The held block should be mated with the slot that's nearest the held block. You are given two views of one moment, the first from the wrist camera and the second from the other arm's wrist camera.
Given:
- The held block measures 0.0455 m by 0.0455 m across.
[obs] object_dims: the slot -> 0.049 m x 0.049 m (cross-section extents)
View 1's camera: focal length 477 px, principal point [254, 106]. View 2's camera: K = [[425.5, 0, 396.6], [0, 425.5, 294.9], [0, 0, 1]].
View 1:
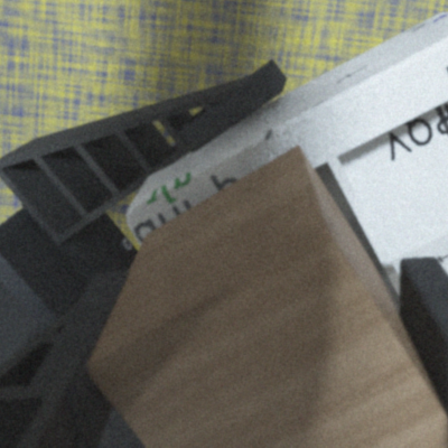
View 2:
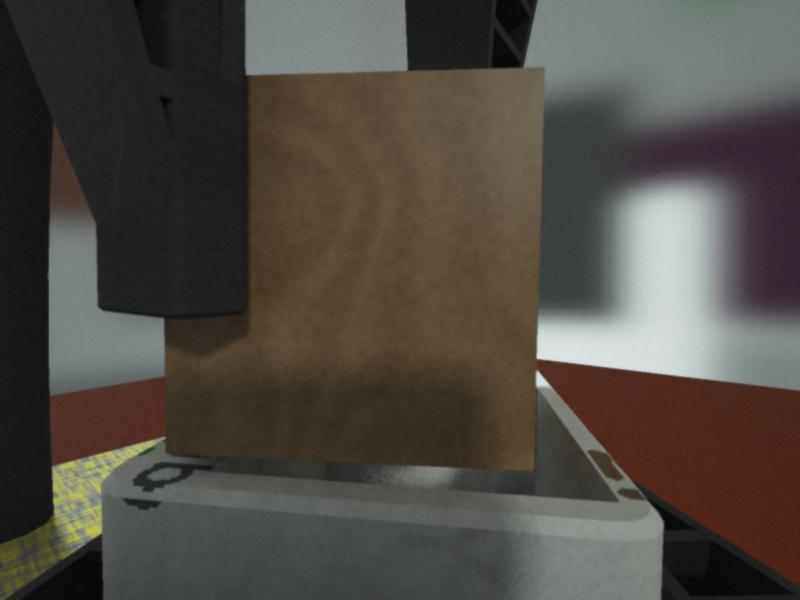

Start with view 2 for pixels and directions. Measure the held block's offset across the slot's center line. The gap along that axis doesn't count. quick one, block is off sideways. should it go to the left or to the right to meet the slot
to the right
